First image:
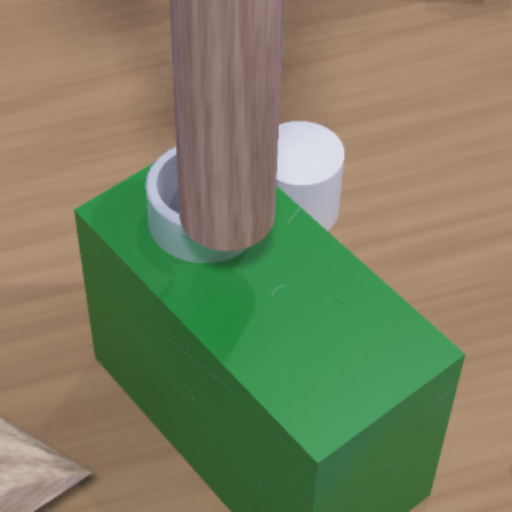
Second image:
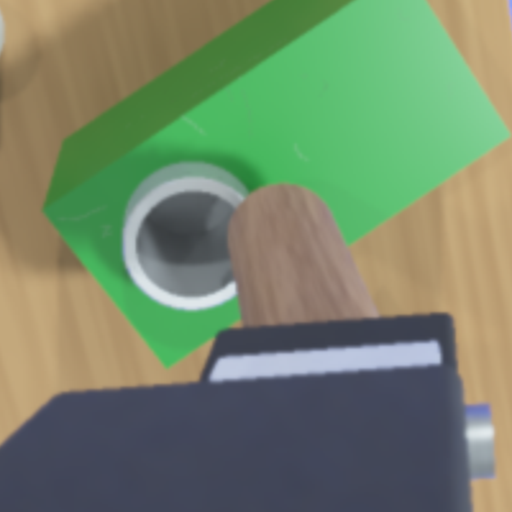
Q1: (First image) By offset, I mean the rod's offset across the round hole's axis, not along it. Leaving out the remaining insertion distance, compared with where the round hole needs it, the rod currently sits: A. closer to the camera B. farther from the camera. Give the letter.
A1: A
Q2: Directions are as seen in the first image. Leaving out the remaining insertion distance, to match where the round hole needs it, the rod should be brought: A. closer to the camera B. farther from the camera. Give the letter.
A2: B
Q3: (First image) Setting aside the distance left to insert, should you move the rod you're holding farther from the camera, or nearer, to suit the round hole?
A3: Farther
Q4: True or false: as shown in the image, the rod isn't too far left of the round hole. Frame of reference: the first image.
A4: True
